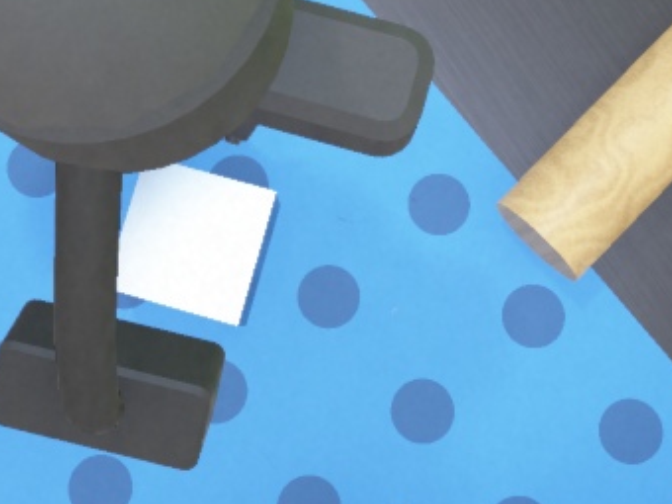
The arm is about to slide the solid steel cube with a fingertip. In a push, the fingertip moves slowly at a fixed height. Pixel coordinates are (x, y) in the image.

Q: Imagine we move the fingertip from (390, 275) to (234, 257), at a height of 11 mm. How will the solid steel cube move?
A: It slides along with almost no turn.
